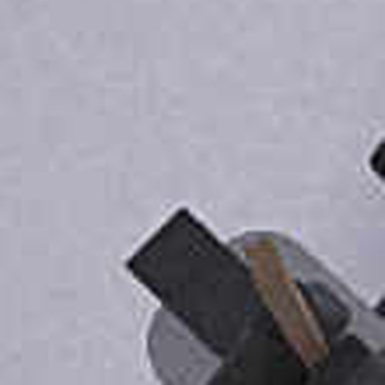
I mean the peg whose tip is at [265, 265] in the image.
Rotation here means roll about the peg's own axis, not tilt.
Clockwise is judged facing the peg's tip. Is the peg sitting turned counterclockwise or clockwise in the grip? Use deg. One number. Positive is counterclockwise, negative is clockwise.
-25

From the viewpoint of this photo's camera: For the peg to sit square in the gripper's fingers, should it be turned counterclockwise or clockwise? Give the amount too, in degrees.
counterclockwise, 25°

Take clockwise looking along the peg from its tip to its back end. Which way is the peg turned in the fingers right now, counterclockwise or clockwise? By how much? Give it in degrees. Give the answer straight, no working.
clockwise, 25°

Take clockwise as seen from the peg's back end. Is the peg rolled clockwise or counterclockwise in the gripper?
counterclockwise
